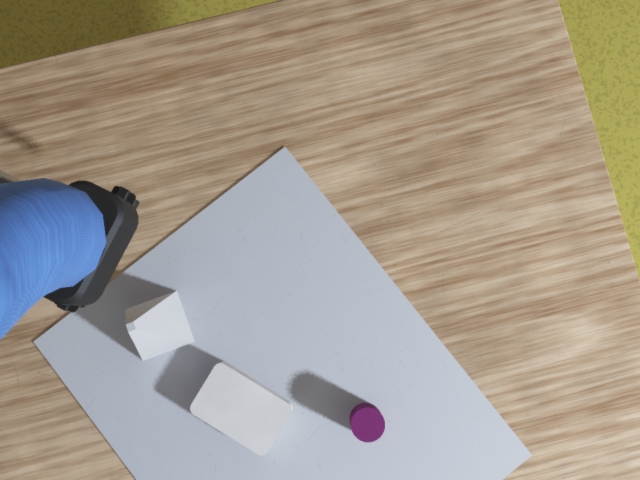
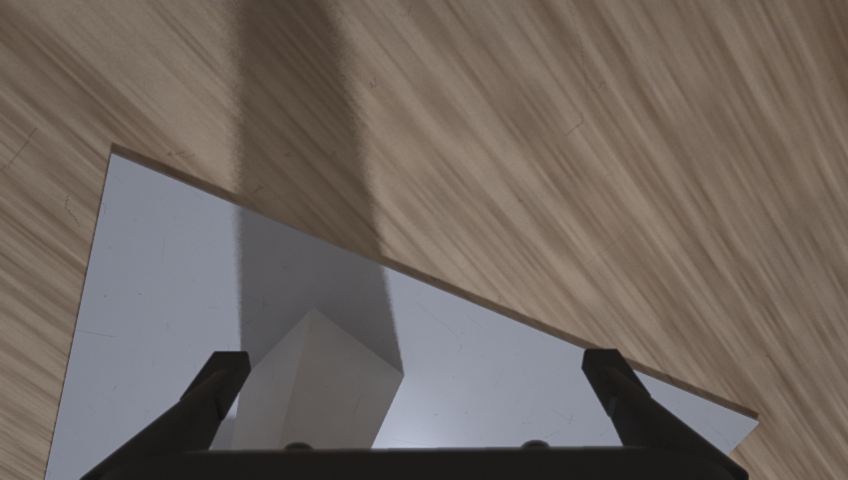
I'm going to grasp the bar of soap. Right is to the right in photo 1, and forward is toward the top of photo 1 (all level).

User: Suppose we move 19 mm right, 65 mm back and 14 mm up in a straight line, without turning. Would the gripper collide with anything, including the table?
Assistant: No
